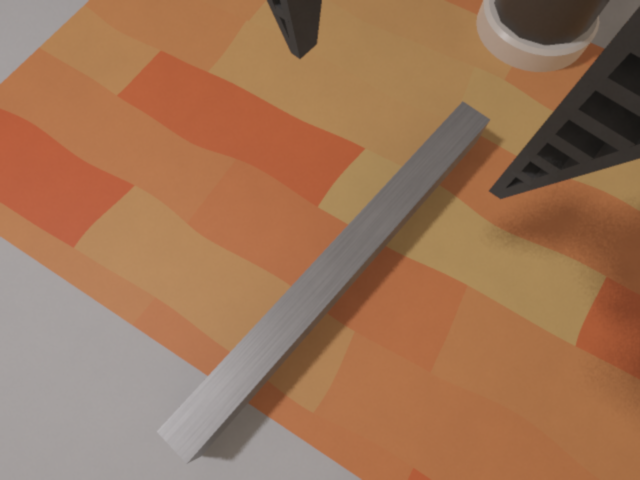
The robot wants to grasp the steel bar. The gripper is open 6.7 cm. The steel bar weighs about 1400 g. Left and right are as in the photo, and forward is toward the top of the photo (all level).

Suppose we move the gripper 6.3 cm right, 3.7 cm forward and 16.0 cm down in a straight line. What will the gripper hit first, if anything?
The steel bar
